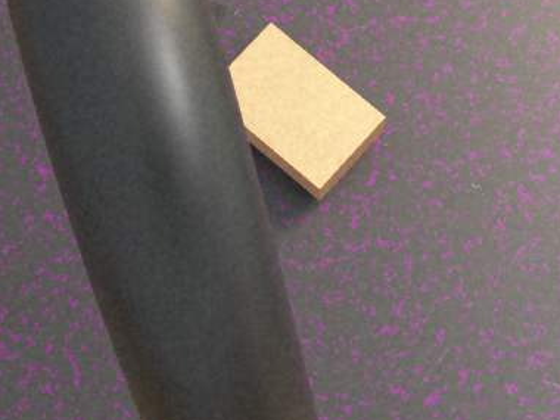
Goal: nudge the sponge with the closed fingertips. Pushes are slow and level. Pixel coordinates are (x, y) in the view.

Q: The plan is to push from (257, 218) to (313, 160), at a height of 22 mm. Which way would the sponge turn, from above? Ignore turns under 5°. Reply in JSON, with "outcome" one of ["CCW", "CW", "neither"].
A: {"outcome": "CCW"}
